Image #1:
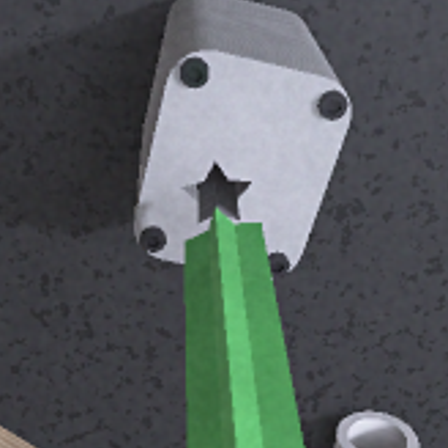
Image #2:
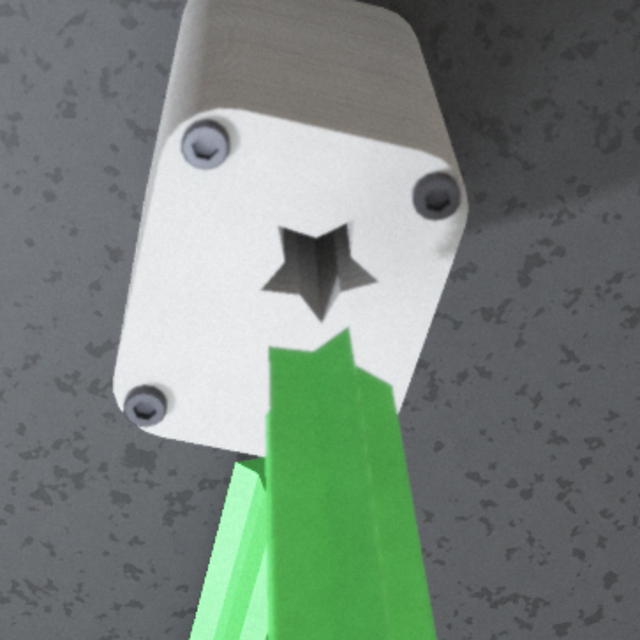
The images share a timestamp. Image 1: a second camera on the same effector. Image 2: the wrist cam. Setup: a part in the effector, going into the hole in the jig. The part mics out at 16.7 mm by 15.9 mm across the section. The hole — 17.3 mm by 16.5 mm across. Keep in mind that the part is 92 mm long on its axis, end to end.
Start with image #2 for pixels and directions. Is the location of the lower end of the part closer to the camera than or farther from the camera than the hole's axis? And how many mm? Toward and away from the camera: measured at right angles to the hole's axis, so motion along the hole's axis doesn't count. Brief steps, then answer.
Image #2: tip at (322, 382), hole at (318, 269)
Image #1: tip at (225, 242), hole at (217, 195)
Let g be the gap along the axis, d the offset away from image #2's camera, and s the offset to the right in image #2
s ≈ -0.6 mm
In image #2 it looks 14.3 mm out along the axis: 0.46 g + 0.89 d = 14.3
In image #1 it looks 10.0 mm out along the axis: 0.43 g - 0.9 d - 0.02 s = 10.0
Solving: g = 27.3 mm, d = 2.0 mm
So: Farther, 2.0 mm
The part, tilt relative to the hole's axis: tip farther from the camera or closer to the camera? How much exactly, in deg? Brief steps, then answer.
Tip at (322, 382)
30 mm back along its center line: (335, 528)
If it were straight, that would be at (334, 533)
The difference has a component of 4.5 px closer to the camera
At about 7.34 px/mm, that's 4.5 / 7.34 = 0.6 mm
Its tail end leans asin(0.6 / 30) = 1° that way, so its tip points farther from the camera
So: Farther, 1°
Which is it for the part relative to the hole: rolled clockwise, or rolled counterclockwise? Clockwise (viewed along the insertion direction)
Counterclockwise
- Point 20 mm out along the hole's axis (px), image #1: (221, 234)
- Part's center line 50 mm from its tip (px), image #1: (242, 403)
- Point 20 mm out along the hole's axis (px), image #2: (324, 340)
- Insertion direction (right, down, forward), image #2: [0.00, -0.55, 0.84]
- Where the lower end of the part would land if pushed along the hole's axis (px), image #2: (315, 281)
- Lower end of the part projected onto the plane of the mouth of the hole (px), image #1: (219, 188)
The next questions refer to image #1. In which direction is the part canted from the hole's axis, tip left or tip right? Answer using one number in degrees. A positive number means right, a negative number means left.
0
